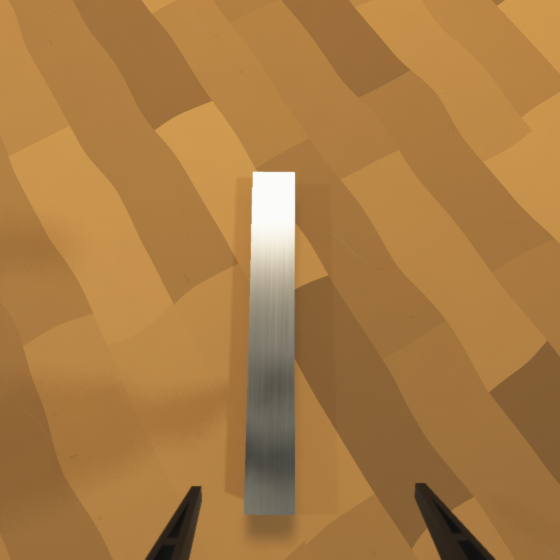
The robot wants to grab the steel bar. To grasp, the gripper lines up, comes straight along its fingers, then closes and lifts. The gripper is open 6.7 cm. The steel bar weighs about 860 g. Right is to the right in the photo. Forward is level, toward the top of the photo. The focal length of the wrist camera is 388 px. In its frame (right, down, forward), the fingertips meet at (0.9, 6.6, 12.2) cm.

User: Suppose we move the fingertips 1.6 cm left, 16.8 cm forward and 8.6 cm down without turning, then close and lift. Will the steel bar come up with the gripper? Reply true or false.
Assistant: false

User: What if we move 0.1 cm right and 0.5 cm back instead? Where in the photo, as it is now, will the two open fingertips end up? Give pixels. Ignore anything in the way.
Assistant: (205, 512) and (420, 509)

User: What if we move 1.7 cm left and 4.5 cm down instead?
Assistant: (180, 462) and (337, 460)
